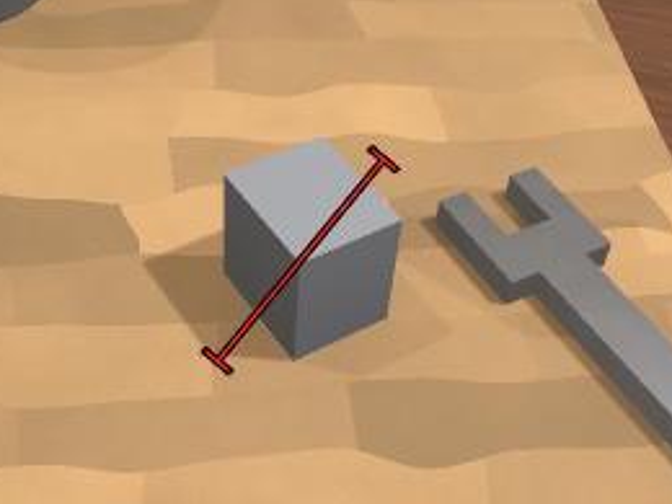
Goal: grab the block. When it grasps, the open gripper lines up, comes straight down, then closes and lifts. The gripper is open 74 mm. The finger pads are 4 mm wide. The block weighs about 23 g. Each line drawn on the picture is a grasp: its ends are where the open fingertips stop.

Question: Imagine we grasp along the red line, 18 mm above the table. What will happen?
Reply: It's held firmly, and lifts cleanly.
